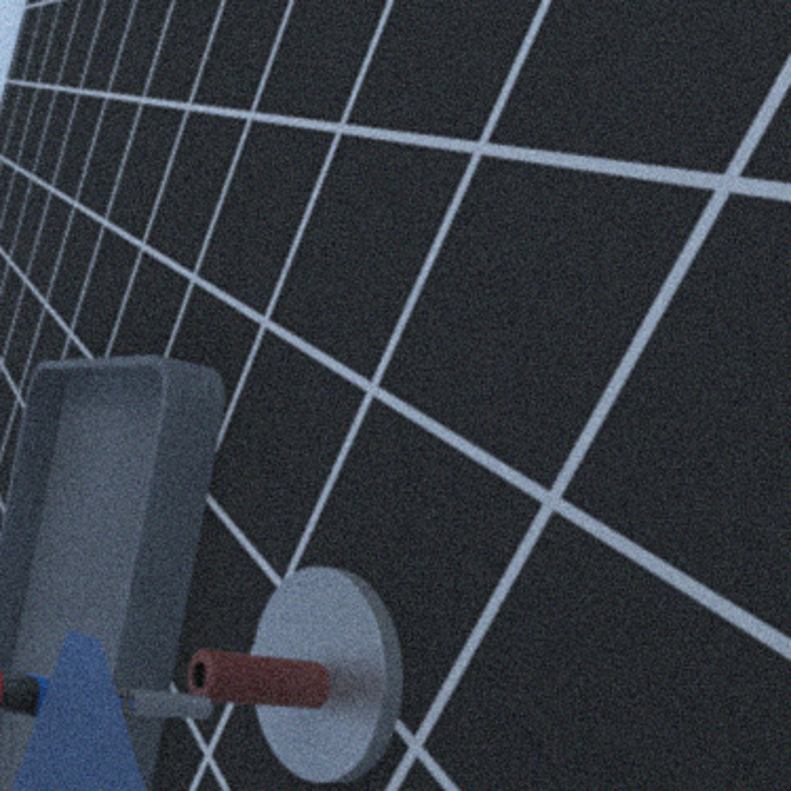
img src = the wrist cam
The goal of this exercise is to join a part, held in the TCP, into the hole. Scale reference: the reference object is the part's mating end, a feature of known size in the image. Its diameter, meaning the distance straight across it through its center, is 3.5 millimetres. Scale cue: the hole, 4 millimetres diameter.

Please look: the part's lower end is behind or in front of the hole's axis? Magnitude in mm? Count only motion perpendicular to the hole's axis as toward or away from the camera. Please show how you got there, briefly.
Leading end at x=206, y=707, hole at x=199, y=674
Gap along the axis ≈ 1.1 mm
Pushed straight in, it lands at x=212, y=707
Its miss has a component of 14.2 px toward the viewer
Scale that way ≈ 3.3 px/mm
Offset = 14.2 / 3.3 = 4.3 mm
Answer: In front, 4.3 mm
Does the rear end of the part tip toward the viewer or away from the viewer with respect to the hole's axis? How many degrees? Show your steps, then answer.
If it were straight, the part would be seen about 59° from end-on
It's seen about 59° from end-on
Its rear end leans 59 - 59 = 0°
Answer: 0°
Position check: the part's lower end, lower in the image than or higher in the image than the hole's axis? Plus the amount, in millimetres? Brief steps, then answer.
Leading end at x=206, y=707, hole at x=199, y=674
Gap along the axis ≈ 1.1 mm
Pushed straight in, it lands at x=212, y=707
Its miss has a component of 31.7 px toward the bottom of the picture
Scale that way ≈ 6.62 px/mm
Offset = 31.7 / 6.62 = 4.8 mm
Answer: Lower, 4.8 mm
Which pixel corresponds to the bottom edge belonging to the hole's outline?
x=198, y=687
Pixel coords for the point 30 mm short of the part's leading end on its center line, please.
x=21, y=694
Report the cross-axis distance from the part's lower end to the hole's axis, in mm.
6.4 mm
